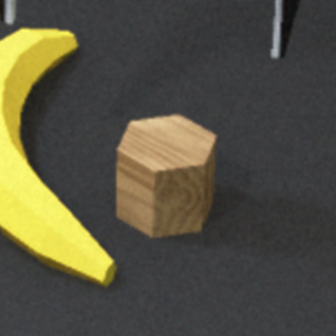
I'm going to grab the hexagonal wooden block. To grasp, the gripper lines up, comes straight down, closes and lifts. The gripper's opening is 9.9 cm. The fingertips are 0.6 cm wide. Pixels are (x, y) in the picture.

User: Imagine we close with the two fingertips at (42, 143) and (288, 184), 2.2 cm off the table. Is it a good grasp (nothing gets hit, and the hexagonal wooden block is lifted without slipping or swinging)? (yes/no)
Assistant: yes
